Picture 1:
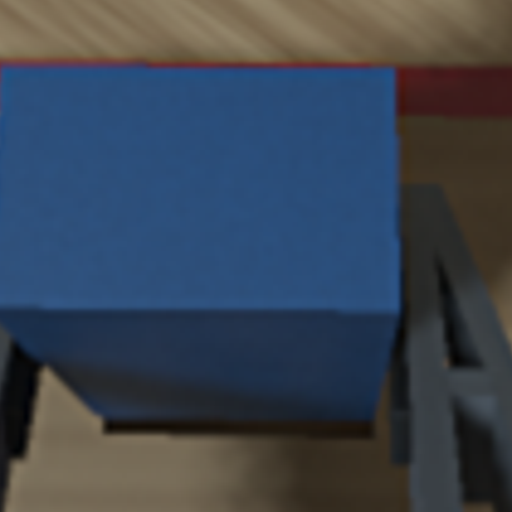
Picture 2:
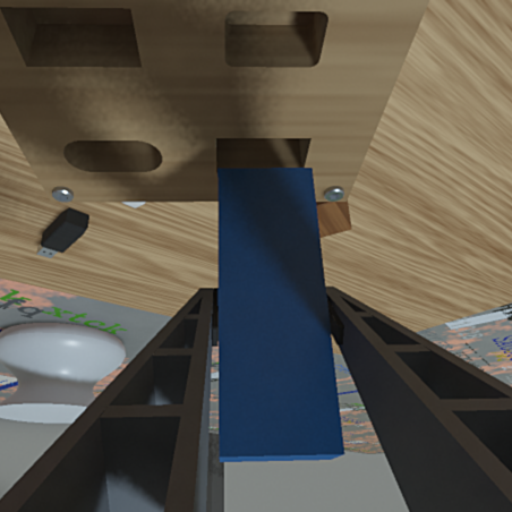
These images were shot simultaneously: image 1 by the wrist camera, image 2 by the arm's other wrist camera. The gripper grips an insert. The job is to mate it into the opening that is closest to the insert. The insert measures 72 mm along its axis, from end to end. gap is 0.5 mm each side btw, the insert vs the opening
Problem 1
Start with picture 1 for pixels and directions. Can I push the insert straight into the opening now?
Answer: Yes. It's lined up and straight, so push it straight in.
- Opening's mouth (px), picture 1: (240, 349)
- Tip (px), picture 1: (236, 333)
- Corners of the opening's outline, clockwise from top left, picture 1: (110, 262), (374, 266), (376, 439), (101, 434)
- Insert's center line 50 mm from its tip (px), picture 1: (210, 242)
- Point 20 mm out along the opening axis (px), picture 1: (232, 321)
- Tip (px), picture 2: (263, 184)
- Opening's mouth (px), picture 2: (261, 157)
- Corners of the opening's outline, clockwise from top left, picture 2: (215, 138), (311, 138), (302, 173), (216, 174)
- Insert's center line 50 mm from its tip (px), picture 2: (273, 359)
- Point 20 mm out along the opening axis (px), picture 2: (265, 215)
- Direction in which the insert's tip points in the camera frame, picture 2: [-0.02, -0.90, 0.43]
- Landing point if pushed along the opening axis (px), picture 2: (261, 157)
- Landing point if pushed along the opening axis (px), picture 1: (240, 346)
